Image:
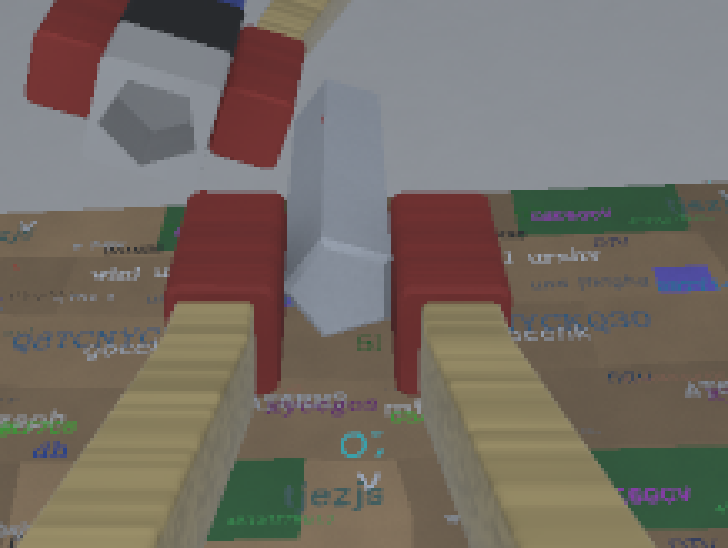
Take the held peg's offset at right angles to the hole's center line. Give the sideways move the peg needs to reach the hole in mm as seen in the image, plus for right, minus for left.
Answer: -24.5 mm
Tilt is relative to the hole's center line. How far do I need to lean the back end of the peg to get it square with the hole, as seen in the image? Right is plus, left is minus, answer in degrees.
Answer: -2°
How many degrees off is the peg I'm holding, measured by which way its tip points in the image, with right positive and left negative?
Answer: -2°
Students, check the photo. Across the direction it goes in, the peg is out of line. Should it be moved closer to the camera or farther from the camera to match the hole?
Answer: Farther
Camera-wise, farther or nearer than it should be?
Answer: Nearer
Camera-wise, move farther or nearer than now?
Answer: Farther
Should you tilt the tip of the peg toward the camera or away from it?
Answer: toward
